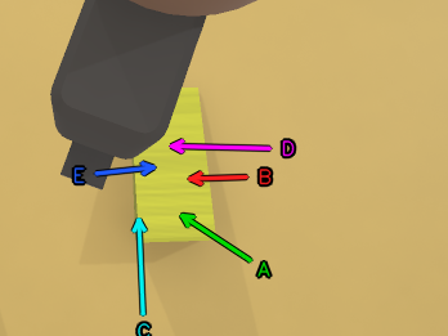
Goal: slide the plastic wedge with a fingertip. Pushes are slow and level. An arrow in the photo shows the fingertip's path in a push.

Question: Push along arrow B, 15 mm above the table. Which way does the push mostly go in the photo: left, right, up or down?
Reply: left

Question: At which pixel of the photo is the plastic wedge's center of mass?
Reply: (170, 182)

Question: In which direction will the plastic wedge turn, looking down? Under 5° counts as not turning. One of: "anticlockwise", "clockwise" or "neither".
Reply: neither
